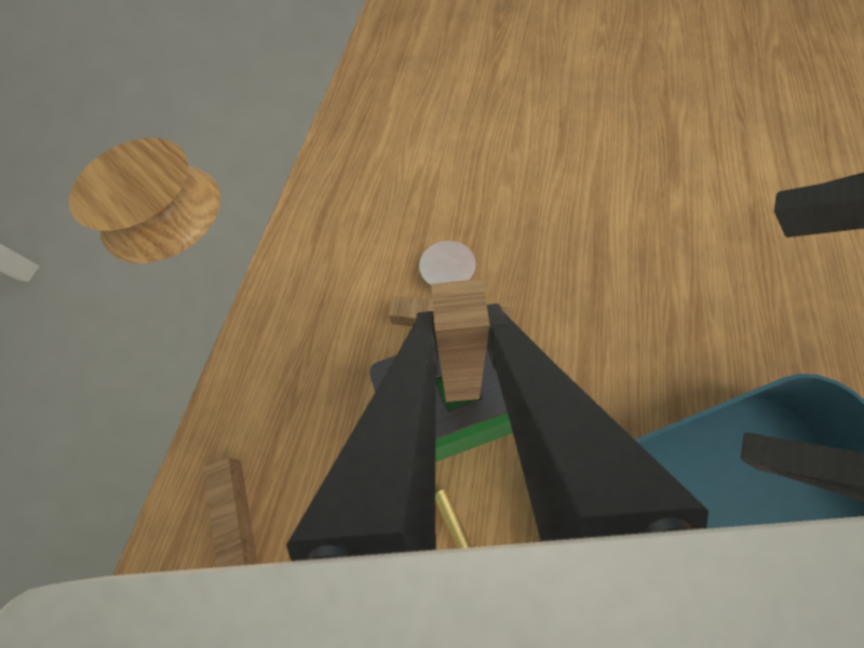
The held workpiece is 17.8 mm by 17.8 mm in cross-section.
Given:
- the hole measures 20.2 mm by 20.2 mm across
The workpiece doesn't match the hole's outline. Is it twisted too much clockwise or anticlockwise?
clockwise

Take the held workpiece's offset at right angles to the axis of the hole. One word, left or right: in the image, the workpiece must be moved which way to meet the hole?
left

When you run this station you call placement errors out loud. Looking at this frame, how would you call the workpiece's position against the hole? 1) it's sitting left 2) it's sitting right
2

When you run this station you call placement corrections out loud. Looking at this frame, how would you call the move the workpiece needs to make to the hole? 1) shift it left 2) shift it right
1
